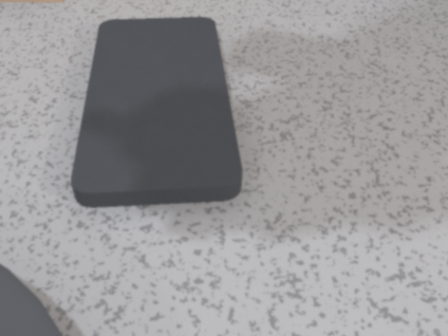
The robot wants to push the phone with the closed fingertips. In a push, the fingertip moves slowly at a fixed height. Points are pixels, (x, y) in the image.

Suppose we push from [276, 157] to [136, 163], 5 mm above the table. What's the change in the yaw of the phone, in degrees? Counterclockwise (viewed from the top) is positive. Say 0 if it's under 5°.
-31
